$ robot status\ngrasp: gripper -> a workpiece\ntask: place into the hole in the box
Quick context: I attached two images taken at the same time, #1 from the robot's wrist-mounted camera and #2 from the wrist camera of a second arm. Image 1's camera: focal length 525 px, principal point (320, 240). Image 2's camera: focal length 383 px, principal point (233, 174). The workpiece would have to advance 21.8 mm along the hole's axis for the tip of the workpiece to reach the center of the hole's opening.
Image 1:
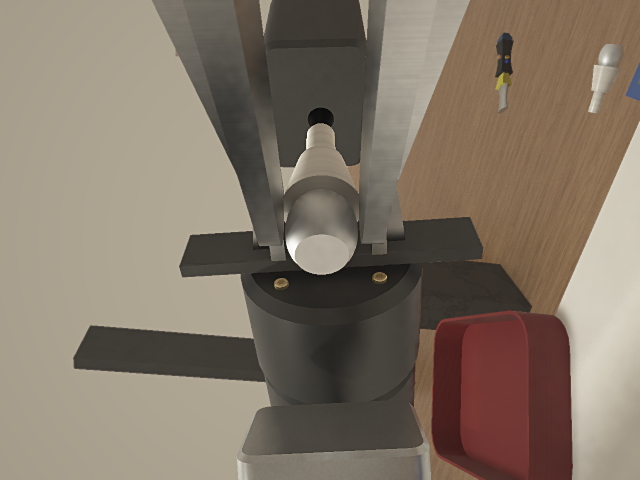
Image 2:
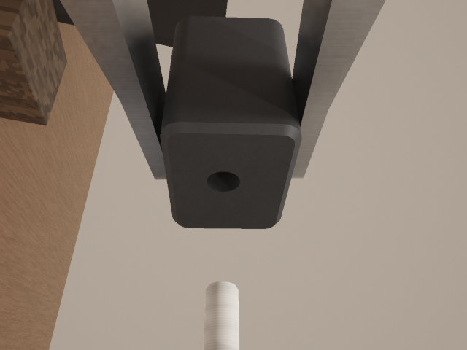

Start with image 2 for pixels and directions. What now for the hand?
Move the workpiece 8 mm towards the camera. Then push it straight in.

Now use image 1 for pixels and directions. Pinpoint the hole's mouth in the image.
(320, 119)

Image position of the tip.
(320, 134)

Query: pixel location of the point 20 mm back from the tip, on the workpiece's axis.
(321, 181)

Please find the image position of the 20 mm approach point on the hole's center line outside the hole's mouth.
(321, 157)

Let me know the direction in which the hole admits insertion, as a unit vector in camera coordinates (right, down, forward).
[0.00, -0.66, 0.75]

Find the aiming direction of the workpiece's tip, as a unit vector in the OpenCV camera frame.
[0.00, -0.67, 0.75]

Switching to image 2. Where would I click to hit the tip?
(221, 287)

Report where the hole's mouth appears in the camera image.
(223, 182)

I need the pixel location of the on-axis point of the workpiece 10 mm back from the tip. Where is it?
(221, 337)

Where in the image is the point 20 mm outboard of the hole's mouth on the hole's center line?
(223, 263)

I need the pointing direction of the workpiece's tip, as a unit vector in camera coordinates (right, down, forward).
[-0.01, -0.79, 0.62]

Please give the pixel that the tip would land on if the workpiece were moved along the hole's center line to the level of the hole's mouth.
(222, 201)

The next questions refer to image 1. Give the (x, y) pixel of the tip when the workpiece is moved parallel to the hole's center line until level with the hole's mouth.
(320, 94)
